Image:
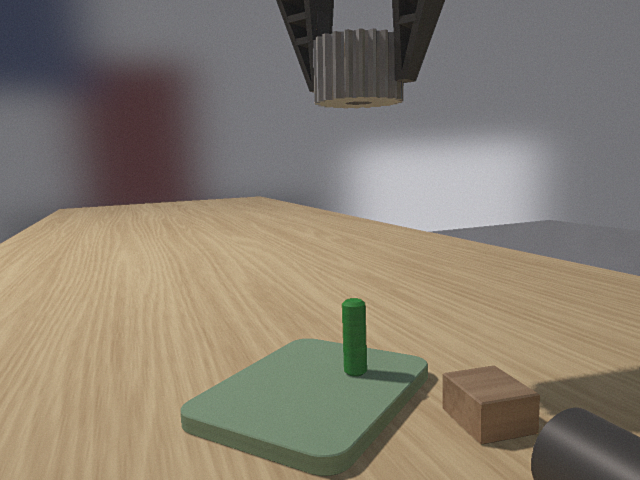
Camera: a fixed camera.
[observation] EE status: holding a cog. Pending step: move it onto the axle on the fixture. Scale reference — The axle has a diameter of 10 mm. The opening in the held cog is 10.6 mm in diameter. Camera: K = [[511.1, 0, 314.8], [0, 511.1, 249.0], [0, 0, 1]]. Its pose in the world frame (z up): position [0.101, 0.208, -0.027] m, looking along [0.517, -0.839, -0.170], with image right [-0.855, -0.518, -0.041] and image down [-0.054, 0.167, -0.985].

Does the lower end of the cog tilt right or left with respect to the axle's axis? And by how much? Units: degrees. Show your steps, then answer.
Lower end at [358, 103]
20 mm back along its center line: [358, 51]
If it were straight, that would be at [357, 50]
The difference has a component of 1.0 px right
At about 2.53 px/mm, that's 1.0 / 2.53 = 0.4 mm
Its top leans asin(0.4 / 20) = 1° that way, so its lower end points left
So: 1 degree left
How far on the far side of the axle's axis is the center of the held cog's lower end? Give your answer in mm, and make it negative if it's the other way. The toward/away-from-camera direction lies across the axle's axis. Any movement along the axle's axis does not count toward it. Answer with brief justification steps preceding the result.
Lower end at [358, 103], axle at [353, 300]
Gap along the axis ≈ 79.8 mm
Pushed straight on, it lands at [363, 295]
Its miss has a component of 4.8 px to the far side
Scale that way ≈ 0.63 px/mm
Offset = 4.8 / 0.63 = 7.6 mm
So: 7.6
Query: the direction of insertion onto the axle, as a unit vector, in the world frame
[0.00, 0.00, -1.00]
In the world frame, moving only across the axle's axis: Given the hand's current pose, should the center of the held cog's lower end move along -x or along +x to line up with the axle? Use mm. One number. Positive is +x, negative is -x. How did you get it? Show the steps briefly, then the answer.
Move right ≈ -4.3 mm, along [-0.89, -0.45, 0.00]
Move to the far side ≈ -7.7 mm, along [0.45, -0.89, 0.00]
x: -4.3 × -0.89 + -7.7 × 0.45 = 0.4 mm
So: 0.4
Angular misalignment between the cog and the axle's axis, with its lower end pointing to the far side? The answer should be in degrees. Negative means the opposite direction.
-1
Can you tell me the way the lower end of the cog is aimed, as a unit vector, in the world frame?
[0.01, 0.03, -1.00]
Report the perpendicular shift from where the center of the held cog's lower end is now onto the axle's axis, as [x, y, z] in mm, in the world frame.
[0.4, 8.8, 0.0]
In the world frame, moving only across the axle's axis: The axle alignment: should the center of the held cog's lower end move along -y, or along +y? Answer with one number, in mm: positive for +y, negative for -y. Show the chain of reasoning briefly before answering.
Move right ≈ -4.3 mm, along [-0.89, -0.45, 0.00]
Move to the far side ≈ -7.7 mm, along [0.45, -0.89, 0.00]
y: -4.3 × -0.45 + -7.7 × -0.89 = 8.8 mm
So: 8.8
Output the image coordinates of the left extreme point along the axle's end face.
[344, 300]
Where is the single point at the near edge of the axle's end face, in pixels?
[353, 302]
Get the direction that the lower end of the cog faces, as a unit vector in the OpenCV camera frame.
[0.02, 0.99, 0.15]
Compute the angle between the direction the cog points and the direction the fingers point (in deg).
0
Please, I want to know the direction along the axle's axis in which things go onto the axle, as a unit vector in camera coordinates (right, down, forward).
[0.04, 0.98, 0.17]
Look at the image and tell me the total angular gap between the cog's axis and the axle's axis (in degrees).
2
